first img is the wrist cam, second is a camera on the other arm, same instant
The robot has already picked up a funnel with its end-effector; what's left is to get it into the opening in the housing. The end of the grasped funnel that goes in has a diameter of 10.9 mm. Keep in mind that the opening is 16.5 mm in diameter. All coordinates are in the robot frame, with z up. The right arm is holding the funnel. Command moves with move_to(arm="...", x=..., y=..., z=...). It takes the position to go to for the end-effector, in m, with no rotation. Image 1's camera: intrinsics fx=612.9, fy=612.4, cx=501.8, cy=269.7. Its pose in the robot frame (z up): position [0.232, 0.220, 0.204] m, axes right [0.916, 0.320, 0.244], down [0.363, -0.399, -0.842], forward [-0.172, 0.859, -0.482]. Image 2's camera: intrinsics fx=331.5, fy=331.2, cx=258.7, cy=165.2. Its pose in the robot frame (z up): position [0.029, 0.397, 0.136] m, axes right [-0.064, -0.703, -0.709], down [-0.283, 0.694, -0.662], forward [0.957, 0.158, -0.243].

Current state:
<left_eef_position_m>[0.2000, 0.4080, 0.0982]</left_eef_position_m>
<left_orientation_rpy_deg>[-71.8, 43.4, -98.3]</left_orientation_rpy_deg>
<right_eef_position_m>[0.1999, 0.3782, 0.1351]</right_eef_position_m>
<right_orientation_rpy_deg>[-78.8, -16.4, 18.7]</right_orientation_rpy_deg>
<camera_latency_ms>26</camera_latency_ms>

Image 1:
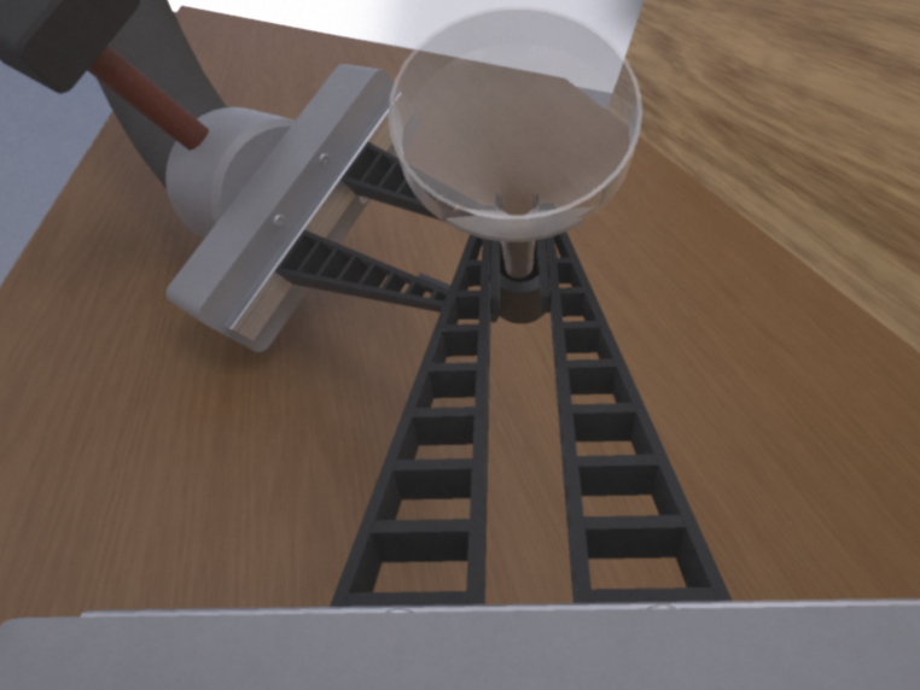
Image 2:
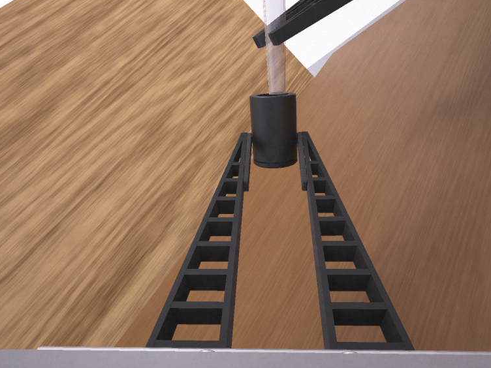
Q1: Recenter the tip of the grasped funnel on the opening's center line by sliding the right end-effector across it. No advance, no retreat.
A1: move_to(arm="right", x=0.1993, y=0.3801, z=0.1369)
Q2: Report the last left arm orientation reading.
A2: [-71.8, 43.4, -98.3]
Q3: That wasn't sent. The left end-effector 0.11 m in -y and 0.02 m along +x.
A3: move_to(arm="left", x=0.2200, y=0.2980, z=0.0982)
